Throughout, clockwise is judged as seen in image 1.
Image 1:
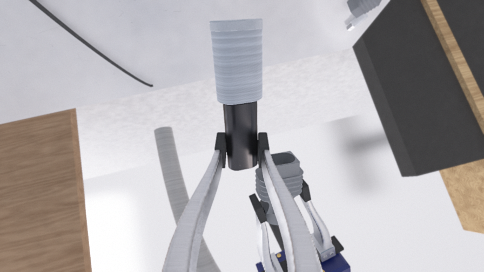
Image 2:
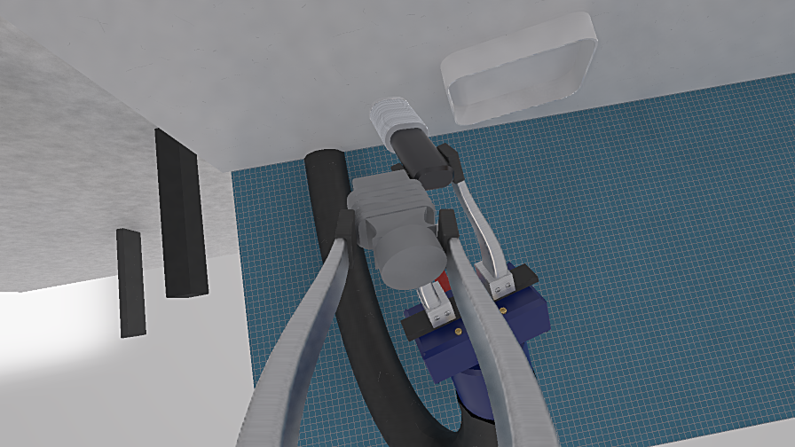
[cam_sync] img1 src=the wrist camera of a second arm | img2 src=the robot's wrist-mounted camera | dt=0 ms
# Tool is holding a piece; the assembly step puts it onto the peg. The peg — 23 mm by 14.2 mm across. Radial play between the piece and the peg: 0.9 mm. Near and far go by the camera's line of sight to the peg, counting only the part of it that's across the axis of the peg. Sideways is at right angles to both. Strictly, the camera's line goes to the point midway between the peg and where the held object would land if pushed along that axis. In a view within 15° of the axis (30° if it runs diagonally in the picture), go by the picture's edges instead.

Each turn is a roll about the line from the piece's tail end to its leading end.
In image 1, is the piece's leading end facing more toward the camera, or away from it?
toward
